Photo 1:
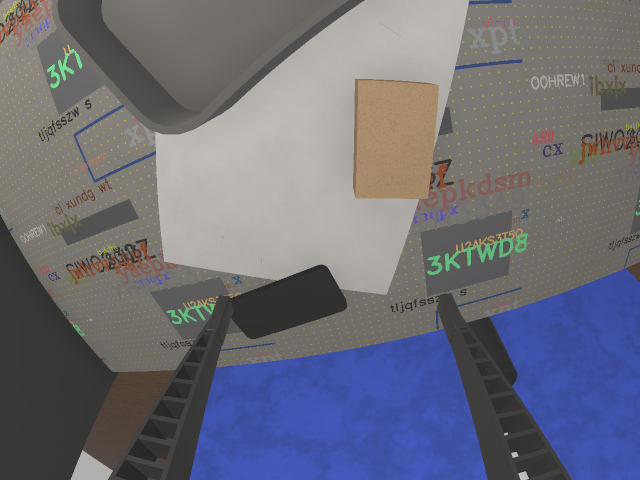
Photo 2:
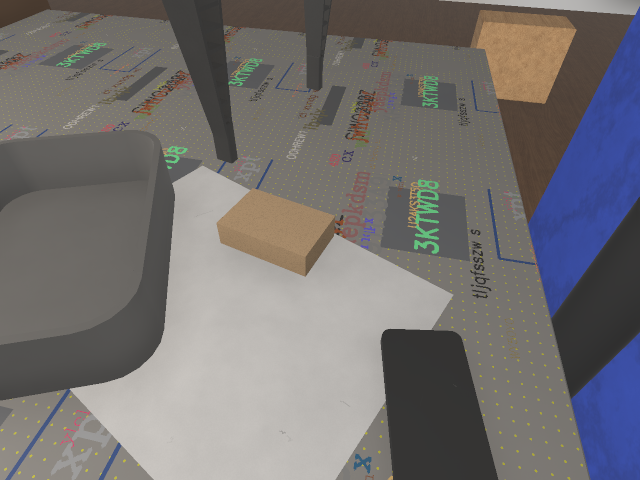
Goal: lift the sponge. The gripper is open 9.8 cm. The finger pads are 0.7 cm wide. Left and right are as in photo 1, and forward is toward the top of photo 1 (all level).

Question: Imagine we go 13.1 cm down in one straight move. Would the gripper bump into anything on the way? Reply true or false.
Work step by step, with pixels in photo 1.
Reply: Path of the gripper's tip: [336, 304] to [331, 193]
Height above the table: 16.8 cm to 3.7 cm
Nothing is in the way.
Answer: false
